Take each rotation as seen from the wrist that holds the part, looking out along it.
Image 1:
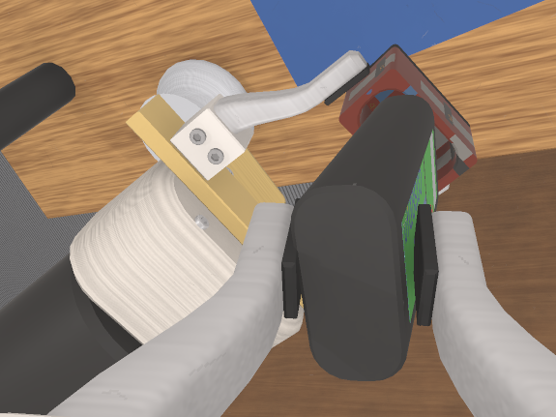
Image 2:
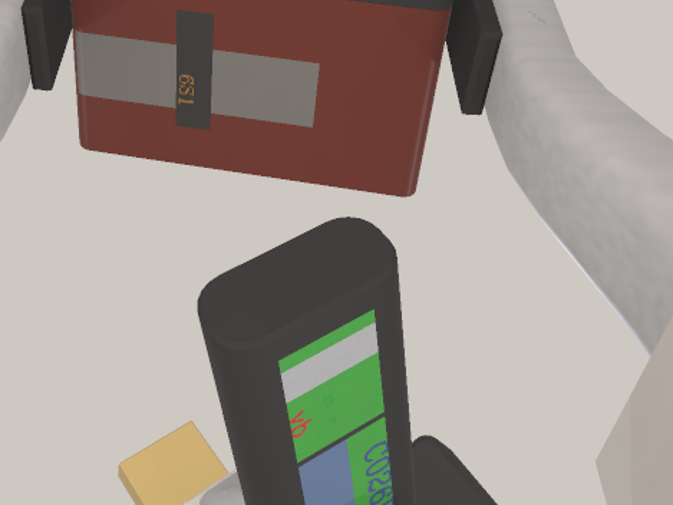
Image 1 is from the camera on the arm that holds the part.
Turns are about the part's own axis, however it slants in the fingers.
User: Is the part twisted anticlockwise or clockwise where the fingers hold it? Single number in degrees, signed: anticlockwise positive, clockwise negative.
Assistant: 9
